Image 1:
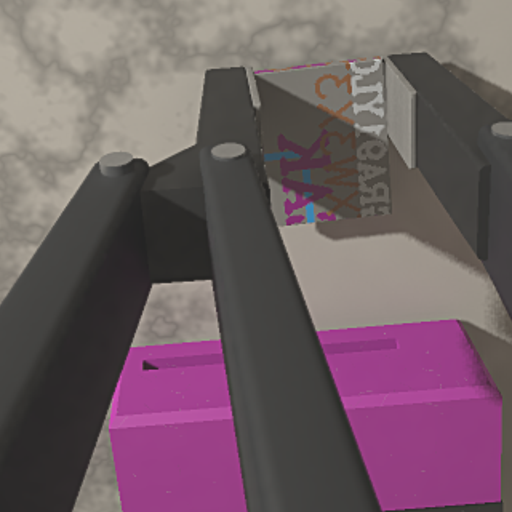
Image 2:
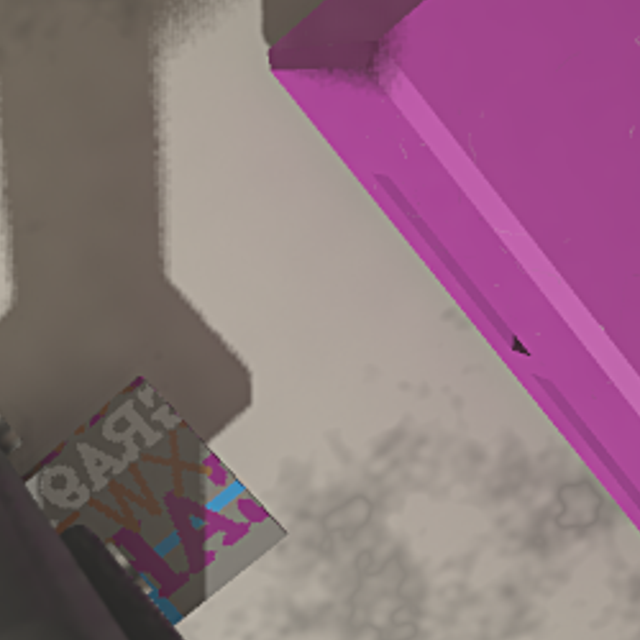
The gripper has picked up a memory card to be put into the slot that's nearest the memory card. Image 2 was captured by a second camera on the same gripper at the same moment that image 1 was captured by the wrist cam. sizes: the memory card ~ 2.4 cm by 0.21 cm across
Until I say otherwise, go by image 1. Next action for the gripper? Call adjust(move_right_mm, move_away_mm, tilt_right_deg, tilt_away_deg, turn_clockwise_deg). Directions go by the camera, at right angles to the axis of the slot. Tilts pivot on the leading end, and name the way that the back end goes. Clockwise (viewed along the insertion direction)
adjust(0.1, -0.4, 2, -1, 0)
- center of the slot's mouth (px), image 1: (338, 348)
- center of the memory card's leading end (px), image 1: (330, 218)
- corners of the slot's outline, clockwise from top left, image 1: (277, 348), (396, 337), (400, 348), (278, 358)
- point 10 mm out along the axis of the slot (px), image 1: (335, 307)
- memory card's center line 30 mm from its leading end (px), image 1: (317, 75)
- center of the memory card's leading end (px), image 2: (215, 454)
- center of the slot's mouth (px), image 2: (452, 265)
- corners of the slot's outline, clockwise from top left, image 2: (371, 173), (387, 175), (532, 356), (512, 350)
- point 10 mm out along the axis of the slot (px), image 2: (371, 330)
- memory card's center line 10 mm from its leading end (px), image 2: (142, 515)
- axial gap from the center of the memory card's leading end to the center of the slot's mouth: 30.2 mm
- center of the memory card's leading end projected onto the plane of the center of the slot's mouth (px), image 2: (449, 264)
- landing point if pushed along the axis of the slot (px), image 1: (337, 347)
